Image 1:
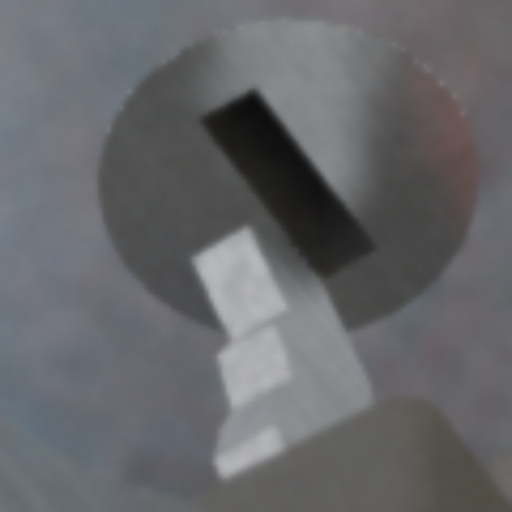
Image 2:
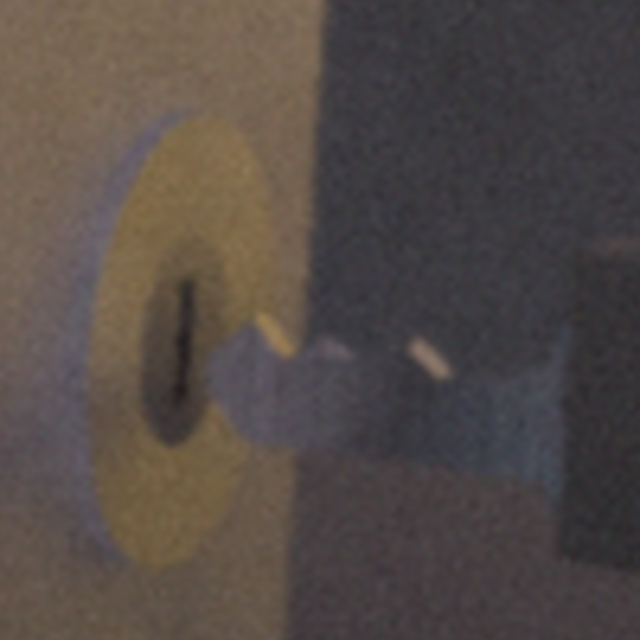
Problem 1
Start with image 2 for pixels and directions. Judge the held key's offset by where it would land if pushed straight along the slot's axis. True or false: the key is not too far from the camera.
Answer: True
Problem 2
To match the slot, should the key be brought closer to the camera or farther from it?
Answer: Farther
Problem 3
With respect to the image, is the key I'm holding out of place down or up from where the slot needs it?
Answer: down
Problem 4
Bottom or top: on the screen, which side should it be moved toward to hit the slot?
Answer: top
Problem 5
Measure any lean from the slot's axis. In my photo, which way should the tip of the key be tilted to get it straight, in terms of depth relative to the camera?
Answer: Away from the camera
